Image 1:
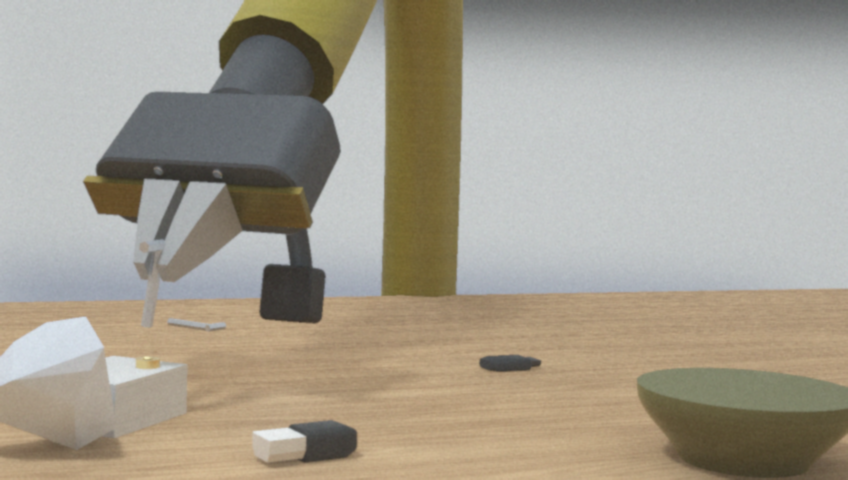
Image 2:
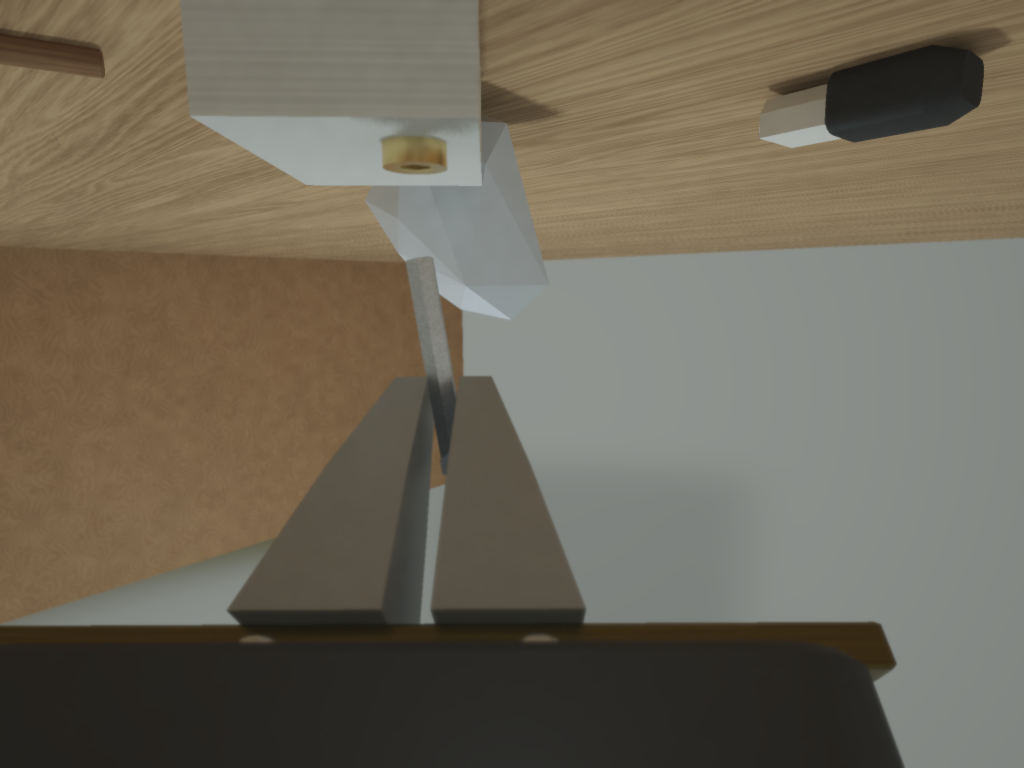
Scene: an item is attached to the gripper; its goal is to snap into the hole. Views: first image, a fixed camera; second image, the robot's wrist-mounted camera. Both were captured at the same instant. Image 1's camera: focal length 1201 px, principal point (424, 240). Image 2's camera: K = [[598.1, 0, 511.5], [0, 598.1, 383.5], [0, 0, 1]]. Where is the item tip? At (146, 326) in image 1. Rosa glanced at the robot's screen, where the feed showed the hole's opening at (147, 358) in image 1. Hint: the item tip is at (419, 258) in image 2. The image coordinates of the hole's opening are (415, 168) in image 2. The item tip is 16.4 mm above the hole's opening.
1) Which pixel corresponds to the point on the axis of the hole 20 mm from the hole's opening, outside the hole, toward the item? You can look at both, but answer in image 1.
(148, 318)
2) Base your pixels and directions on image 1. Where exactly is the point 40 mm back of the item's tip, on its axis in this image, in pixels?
(159, 247)
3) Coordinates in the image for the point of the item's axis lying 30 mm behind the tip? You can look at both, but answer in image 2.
(445, 408)
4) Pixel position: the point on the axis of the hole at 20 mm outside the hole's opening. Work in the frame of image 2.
(418, 277)
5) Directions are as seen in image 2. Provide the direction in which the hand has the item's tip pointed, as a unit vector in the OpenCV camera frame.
[-0.15, -0.98, -0.15]
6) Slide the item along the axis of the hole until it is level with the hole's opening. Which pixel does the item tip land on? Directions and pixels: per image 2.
(416, 170)
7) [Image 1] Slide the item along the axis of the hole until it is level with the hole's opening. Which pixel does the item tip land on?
(146, 359)
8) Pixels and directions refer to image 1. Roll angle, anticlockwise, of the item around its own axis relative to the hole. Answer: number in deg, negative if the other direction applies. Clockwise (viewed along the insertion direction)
3
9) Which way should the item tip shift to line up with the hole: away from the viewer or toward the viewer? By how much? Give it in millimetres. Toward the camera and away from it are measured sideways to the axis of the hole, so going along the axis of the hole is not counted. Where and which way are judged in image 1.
away, 2 mm
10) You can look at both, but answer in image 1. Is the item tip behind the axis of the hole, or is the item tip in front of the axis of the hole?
in front
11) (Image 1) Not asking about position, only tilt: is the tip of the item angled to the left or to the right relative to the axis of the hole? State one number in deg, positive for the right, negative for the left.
-7
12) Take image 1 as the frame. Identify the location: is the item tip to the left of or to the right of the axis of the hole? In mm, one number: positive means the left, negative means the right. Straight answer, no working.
1
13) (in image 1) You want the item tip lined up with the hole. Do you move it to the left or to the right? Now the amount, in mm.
right, 1 mm
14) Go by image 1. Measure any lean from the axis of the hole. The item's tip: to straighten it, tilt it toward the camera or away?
Toward, by 4°.
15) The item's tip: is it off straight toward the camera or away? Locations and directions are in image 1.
Away, by 4°.
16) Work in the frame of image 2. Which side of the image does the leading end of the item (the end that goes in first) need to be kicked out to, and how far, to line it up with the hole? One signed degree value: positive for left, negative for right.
-9°
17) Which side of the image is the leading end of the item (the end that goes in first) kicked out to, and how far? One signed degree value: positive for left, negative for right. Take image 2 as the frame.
9°
